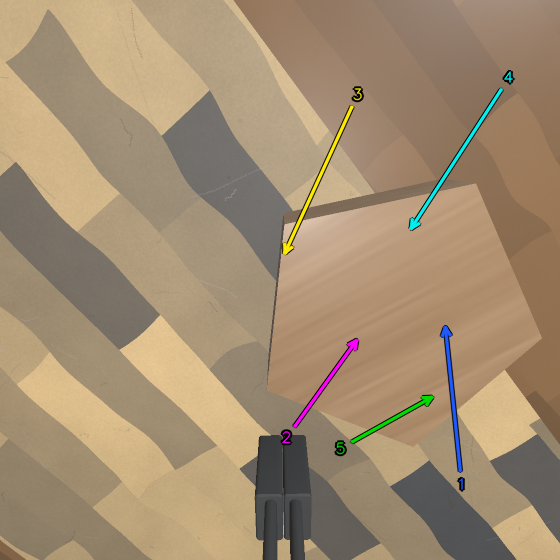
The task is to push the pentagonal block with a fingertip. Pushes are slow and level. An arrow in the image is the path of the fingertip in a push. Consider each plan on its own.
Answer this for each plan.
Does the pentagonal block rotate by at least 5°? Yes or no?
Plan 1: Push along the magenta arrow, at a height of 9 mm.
No
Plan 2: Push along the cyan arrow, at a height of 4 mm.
No
